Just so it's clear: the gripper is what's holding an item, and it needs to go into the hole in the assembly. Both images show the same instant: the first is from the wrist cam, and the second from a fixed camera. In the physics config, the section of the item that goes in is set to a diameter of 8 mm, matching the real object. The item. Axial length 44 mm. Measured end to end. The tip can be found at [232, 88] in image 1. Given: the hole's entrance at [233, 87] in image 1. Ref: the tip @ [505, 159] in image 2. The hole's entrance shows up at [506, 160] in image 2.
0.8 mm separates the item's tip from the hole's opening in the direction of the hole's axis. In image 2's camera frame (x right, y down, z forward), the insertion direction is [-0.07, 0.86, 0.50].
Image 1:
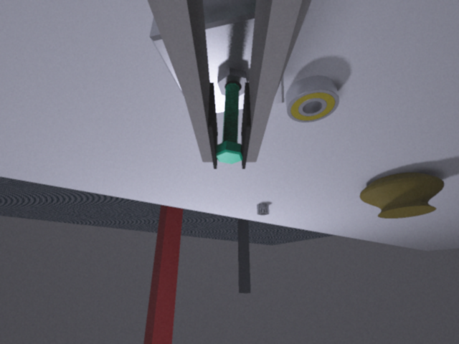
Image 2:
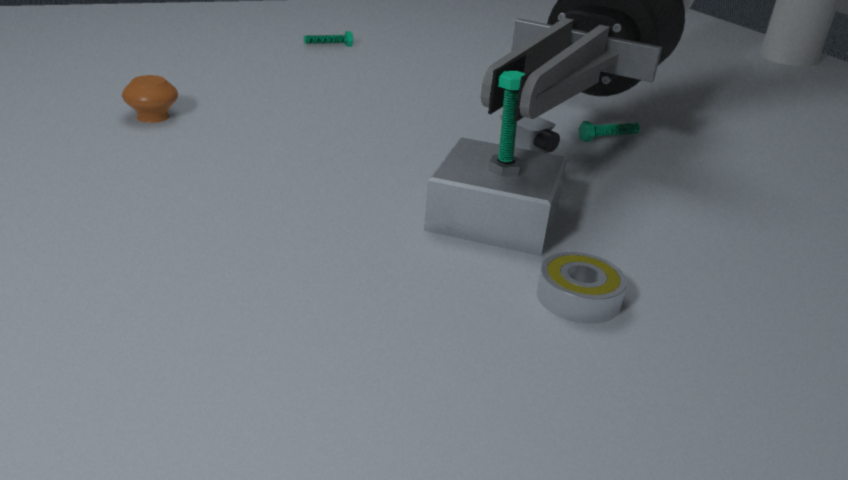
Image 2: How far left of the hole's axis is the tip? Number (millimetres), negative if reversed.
0.4
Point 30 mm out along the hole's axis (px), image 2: [514, 104]
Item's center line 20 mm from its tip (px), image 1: [231, 117]
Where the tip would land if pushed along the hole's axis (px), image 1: [232, 87]
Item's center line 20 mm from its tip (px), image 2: [509, 121]
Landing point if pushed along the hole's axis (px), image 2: [505, 160]
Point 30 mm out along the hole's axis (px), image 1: [233, 132]
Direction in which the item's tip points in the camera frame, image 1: [0.04, -0.91, 0.41]
